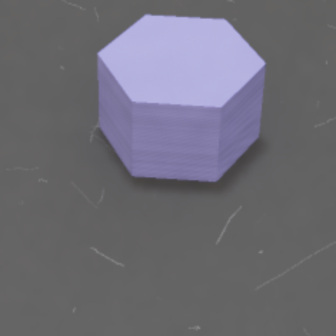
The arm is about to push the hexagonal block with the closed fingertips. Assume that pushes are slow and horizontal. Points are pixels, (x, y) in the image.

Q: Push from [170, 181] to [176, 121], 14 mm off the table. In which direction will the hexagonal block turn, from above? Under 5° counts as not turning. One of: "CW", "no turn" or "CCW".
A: no turn
